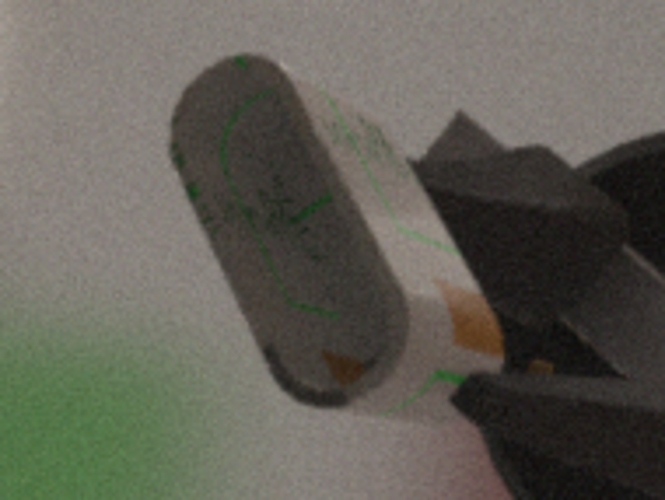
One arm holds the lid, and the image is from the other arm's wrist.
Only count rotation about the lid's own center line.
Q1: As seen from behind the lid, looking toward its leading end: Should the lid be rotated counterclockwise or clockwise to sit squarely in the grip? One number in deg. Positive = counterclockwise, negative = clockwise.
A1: -17
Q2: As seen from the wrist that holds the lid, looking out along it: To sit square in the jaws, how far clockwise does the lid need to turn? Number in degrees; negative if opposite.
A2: 17
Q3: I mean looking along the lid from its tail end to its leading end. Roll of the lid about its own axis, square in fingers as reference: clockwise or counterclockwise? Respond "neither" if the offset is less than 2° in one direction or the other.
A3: counterclockwise
